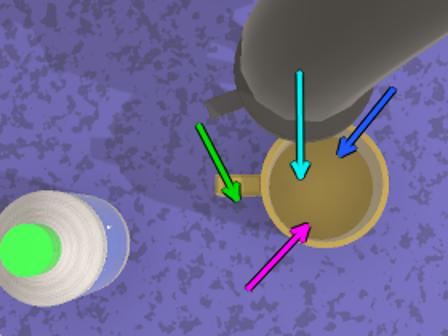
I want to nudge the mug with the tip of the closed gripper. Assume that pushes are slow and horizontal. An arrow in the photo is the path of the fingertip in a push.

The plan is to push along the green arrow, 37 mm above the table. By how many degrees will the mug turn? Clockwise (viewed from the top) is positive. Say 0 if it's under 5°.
-21
